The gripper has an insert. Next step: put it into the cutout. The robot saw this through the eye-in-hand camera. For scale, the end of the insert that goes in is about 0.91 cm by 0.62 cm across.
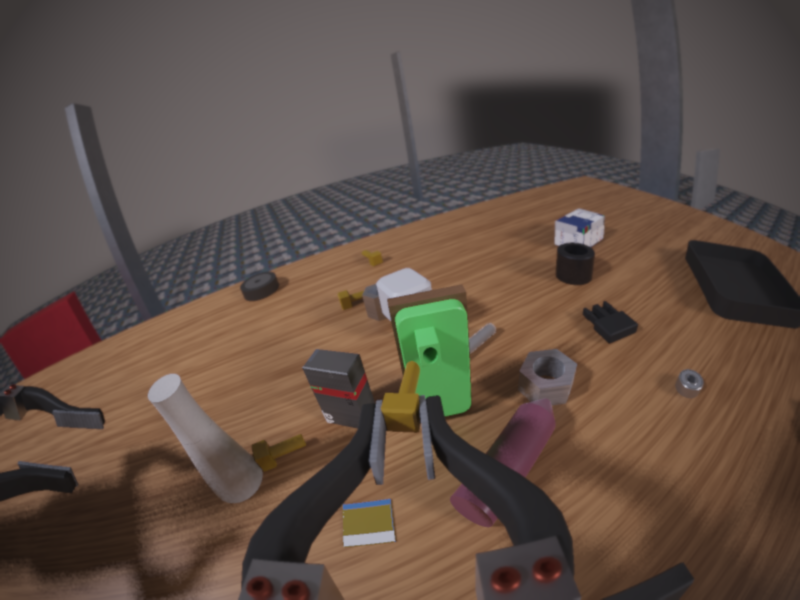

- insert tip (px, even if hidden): [413, 368]
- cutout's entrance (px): [430, 355]
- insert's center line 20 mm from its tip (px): [405, 400]
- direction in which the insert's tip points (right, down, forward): [0.19, -0.47, 0.86]
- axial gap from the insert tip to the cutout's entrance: 2.0 mm
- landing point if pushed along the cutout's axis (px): [412, 365]
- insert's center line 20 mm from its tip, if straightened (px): [420, 402]
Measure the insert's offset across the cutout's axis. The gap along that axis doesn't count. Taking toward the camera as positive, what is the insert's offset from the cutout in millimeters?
-3.4 mm
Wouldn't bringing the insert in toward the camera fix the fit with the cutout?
Yes
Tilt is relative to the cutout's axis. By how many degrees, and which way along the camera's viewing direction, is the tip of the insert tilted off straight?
5.6° away from the camera
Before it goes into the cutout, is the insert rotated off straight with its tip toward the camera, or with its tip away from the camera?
It's rotated with its tip away from the camera.
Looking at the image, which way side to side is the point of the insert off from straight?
Right
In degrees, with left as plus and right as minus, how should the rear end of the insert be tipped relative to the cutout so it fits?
-15.9°
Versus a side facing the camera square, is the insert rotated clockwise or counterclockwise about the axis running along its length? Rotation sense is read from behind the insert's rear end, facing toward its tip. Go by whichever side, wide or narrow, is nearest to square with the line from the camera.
counterclockwise
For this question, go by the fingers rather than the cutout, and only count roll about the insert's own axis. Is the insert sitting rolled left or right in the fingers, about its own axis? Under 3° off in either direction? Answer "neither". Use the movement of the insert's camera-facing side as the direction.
neither
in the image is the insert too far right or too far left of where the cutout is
too far left
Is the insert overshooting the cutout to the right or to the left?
left
